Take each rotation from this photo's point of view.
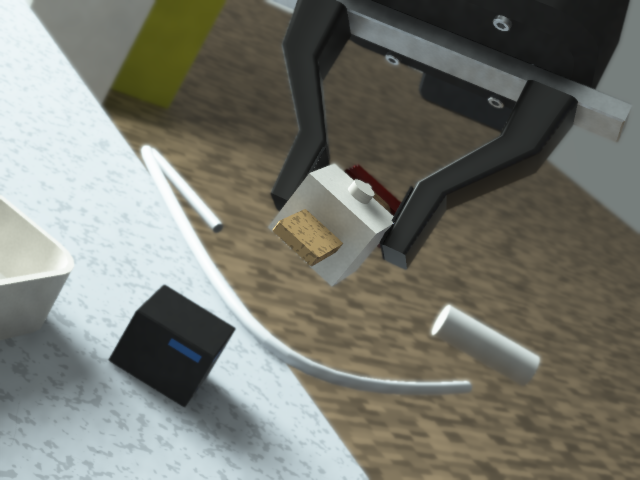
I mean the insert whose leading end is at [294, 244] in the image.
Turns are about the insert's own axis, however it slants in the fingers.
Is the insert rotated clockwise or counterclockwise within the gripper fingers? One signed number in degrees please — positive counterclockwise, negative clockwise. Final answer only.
-18

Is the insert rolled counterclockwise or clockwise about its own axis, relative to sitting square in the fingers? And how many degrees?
Clockwise, 18°
